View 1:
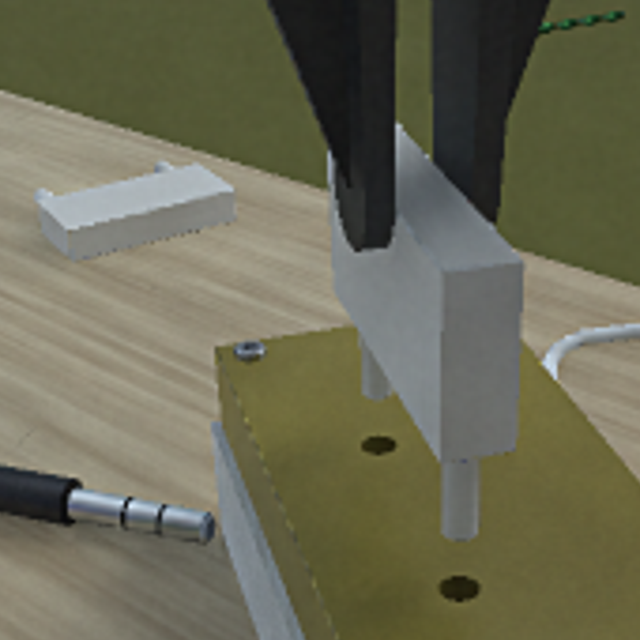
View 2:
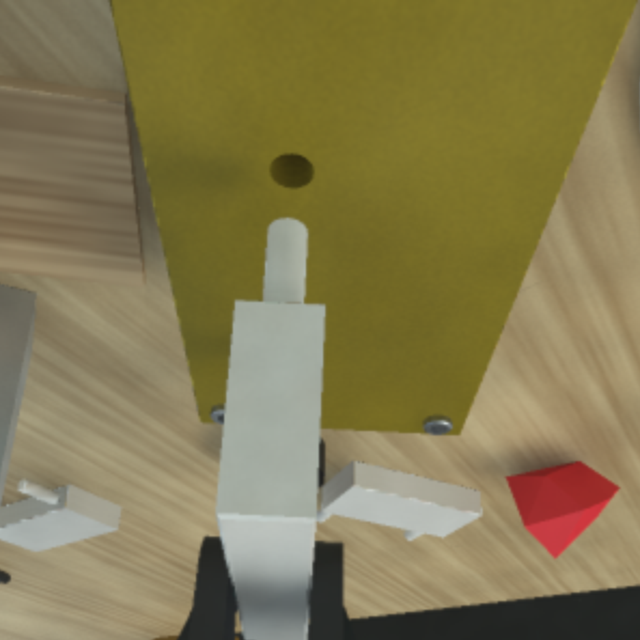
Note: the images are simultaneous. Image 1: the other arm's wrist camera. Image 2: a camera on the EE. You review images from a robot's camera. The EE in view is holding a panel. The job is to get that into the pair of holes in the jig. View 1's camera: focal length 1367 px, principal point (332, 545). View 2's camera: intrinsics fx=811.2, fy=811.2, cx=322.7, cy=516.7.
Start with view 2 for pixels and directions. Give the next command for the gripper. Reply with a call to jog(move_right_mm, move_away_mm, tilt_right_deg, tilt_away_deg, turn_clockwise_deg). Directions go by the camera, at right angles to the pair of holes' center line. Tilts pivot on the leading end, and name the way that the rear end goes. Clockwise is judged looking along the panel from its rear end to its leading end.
jog(0.0, 0.0, 0, 0, 0)
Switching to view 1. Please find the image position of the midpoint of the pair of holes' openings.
(416, 511)
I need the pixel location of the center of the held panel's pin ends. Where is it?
(415, 458)
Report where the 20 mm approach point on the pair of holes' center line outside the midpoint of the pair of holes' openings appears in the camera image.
(415, 389)
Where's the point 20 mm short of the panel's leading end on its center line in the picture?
(415, 330)
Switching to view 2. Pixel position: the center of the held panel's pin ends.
(288, 323)
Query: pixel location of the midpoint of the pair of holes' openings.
(291, 272)
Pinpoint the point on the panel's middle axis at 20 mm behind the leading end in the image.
(280, 449)
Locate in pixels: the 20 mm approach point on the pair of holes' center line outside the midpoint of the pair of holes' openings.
(284, 391)
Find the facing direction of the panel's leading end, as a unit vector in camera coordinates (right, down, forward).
[0.04, -0.93, 0.38]
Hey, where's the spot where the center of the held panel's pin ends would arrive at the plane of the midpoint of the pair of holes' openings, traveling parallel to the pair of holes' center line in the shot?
(291, 272)
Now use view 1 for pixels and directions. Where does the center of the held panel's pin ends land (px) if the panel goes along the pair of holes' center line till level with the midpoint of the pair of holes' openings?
(416, 511)
